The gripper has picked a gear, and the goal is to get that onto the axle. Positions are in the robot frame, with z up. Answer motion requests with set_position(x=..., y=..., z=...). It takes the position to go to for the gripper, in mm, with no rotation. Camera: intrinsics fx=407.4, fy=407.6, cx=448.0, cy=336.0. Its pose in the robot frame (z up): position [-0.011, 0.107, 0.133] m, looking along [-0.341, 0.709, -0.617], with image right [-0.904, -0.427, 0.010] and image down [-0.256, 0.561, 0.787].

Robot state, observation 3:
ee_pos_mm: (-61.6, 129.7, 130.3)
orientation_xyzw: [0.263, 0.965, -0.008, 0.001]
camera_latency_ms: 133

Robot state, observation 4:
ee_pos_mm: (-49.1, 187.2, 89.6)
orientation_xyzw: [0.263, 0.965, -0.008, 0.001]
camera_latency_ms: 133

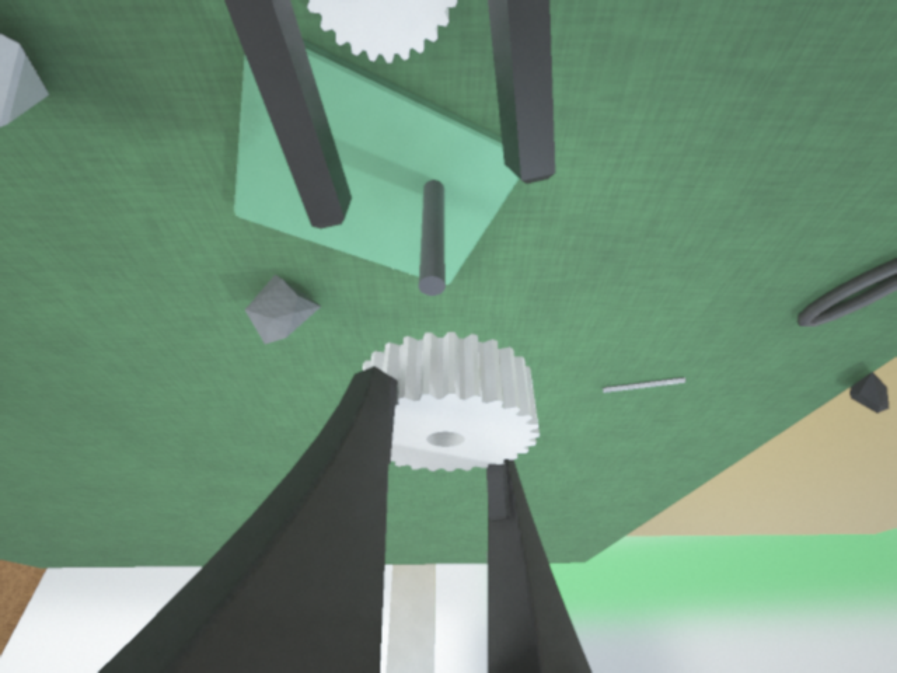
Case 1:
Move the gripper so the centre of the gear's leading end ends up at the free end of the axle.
set_position(x=-46.0, y=190.2, z=53.4)
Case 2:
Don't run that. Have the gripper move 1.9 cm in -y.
set_position(x=-49.1, y=168.2, z=89.6)
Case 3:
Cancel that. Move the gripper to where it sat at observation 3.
set_position(x=-61.6, y=129.7, z=130.3)
